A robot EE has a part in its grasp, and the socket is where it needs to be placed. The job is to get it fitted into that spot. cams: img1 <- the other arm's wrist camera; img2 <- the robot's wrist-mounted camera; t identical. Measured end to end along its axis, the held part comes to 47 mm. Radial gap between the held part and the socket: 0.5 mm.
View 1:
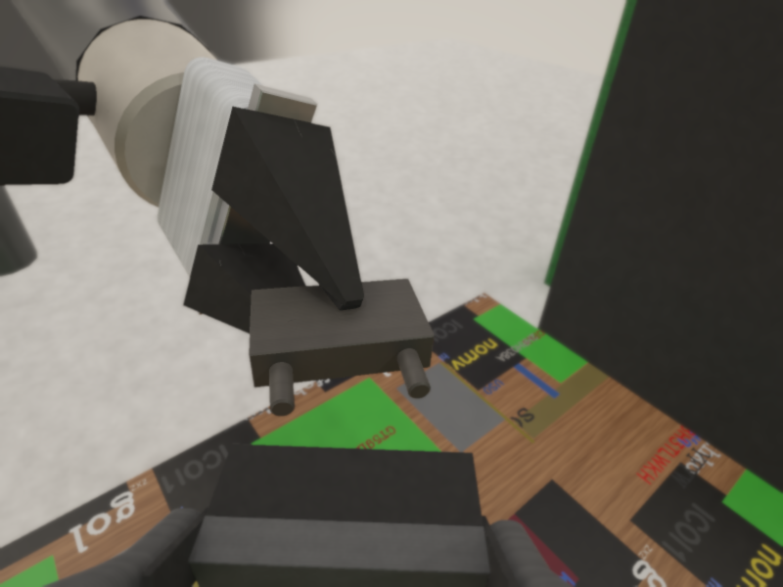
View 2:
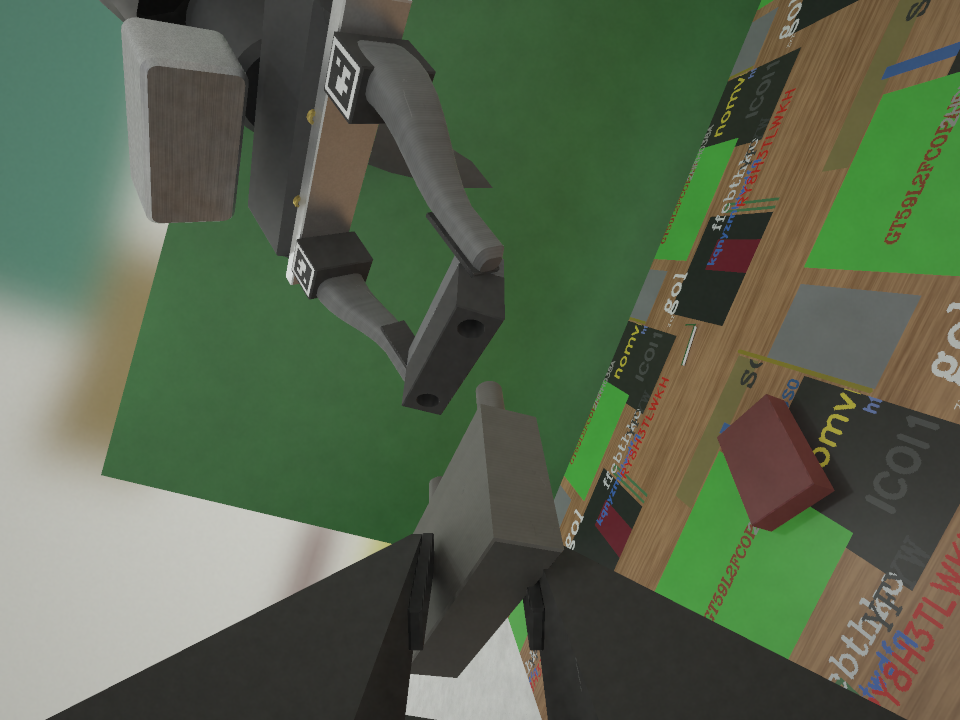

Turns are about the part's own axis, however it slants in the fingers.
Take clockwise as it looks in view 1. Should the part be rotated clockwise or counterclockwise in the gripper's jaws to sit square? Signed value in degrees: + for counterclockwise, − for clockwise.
-21
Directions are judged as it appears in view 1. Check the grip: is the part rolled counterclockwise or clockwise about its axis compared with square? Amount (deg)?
counterclockwise, 21°
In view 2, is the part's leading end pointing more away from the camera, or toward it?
away
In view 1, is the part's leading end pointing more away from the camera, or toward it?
toward
